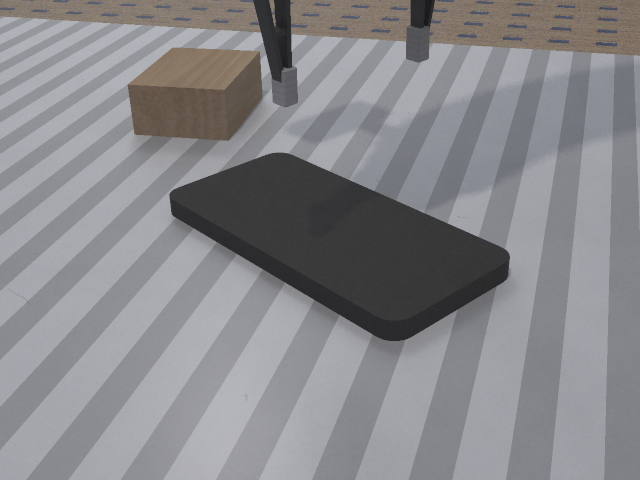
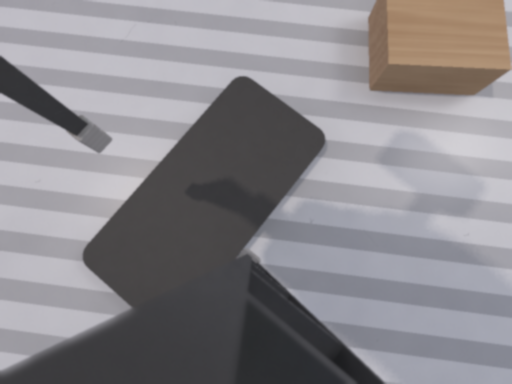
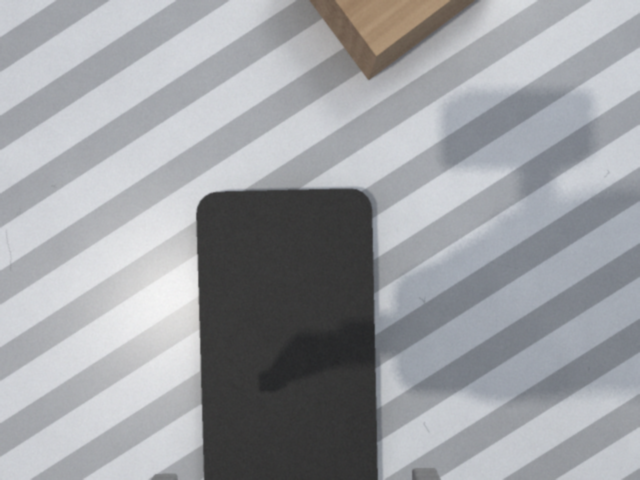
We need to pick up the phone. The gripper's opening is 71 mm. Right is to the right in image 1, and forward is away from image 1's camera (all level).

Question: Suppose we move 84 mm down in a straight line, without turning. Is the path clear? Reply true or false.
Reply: false
